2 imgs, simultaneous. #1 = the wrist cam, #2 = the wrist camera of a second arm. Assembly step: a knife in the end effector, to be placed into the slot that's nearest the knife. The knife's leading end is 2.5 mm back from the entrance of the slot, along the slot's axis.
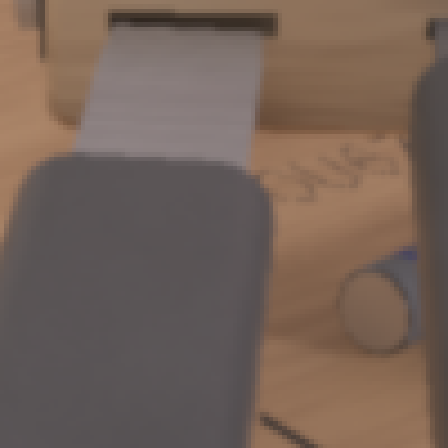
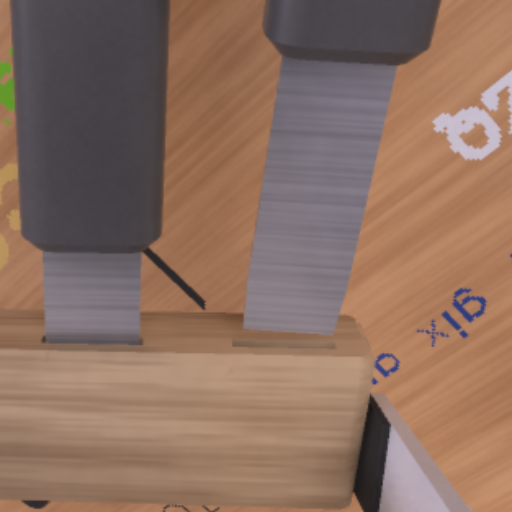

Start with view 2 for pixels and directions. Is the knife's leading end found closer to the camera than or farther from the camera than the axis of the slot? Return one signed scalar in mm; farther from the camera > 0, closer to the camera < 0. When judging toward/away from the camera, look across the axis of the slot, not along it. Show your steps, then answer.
View 2: leading end at (287, 330), slot at (283, 344)
View 1: leading end at (187, 31), slot at (192, 24)
Let g be the gap along the axis, d the offset away from view 2's camera, and s the offset to the right in view 2
s ≈ 0.4 mm
In view 2 it looks 2.0 mm out along the axis: 0.88 g + 0.47 d = 2.0
In view 1 it looks 0.7 mm out along the axis: 0.42 g + 0.9 d - 0.12 s = 0.7
Solving: g = 2.4 mm, d = -0.3 mm
Final answer: -0.3

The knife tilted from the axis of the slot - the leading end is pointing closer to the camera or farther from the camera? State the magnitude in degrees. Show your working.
If it were straight, the knife would be seen about 63° from end-on
It's seen about 60° from end-on
Its rear end leans 63 - 60 = 3° closer to the camera, so its leading end points farther from the camera
Final answer: 3 deg farther
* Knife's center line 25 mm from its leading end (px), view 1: (163, 144)
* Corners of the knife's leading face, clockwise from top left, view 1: (114, 24), (261, 32), (261, 38), (114, 30)
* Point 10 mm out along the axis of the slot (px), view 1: (188, 73)
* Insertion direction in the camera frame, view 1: [0.08, -0.59, 0.81]
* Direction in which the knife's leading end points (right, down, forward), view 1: [0.13, -0.53, 0.84]
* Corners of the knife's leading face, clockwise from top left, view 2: (243, 326), (332, 333), (332, 335), (243, 328)
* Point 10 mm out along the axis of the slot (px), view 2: (290, 283)
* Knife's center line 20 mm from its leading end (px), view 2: (311, 206)
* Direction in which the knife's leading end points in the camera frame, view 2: [-0.04, 0.80, 0.59]
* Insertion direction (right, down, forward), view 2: [0.01, 0.84, 0.54]
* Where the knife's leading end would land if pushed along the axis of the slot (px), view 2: (286, 345)
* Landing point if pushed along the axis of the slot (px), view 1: (188, 19)
